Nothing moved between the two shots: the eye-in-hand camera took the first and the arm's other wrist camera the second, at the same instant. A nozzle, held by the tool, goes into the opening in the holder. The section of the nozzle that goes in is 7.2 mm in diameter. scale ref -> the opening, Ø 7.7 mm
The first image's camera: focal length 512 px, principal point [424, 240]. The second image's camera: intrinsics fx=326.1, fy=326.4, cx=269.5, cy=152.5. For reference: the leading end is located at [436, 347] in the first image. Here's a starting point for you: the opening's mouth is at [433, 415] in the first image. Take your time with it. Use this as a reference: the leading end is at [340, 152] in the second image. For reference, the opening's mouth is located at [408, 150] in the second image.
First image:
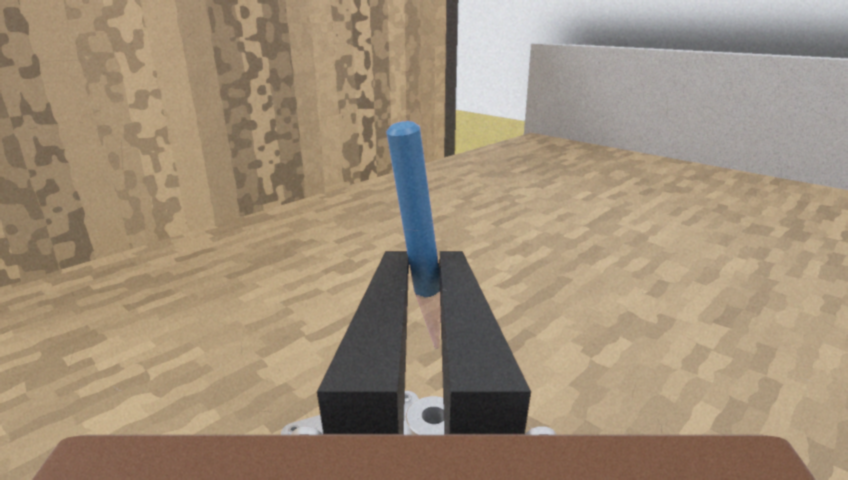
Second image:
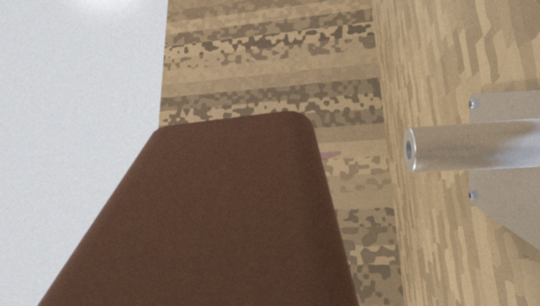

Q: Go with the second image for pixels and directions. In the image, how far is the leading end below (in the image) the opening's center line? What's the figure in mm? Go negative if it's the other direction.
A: -1
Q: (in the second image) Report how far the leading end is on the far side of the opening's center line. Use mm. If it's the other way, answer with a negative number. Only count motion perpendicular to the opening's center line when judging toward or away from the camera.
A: 0
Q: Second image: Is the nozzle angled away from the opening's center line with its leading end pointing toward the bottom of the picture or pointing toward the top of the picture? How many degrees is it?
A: Up, 9°
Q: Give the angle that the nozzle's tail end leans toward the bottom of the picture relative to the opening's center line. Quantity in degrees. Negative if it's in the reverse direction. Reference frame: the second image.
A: +9
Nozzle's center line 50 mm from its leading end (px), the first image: [412, 191]
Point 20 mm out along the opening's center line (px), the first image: [434, 362]
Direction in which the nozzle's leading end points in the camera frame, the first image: [0.13, 0.85, 0.51]
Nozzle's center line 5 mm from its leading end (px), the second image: [328, 155]
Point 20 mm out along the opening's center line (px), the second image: [355, 153]
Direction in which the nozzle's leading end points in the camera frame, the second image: [0.97, -0.22, -0.14]
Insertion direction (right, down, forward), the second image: [0.98, -0.06, -0.16]
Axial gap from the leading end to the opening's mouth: 26 mm
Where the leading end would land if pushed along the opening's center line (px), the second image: [408, 148]
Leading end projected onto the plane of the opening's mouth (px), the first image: [436, 415]
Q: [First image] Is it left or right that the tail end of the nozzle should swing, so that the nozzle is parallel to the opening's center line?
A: Right
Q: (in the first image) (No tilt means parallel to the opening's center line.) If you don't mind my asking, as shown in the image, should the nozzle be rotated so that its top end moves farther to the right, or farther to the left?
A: Its top end should move 7° farther to the right.
